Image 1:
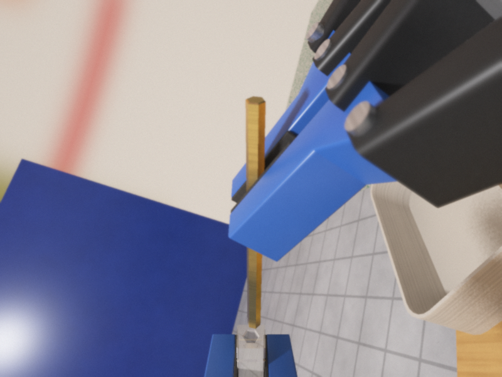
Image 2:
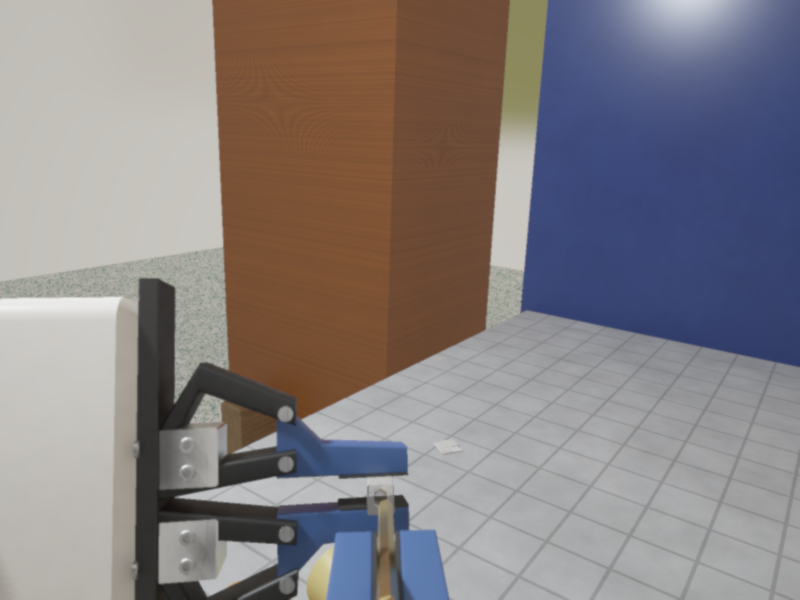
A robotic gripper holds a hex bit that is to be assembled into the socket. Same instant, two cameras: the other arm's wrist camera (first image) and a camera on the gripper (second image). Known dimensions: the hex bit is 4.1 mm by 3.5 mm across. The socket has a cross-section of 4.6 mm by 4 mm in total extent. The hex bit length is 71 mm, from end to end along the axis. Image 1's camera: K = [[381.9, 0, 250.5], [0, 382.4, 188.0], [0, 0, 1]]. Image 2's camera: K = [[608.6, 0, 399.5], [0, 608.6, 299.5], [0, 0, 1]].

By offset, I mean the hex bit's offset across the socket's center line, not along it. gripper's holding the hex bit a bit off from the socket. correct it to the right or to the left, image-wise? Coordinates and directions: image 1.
to the left

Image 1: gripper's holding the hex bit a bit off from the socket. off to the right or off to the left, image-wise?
to the right

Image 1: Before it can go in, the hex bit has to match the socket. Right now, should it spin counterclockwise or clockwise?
counterclockwise

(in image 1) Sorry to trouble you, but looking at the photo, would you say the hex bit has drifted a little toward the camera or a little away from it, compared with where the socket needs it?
away
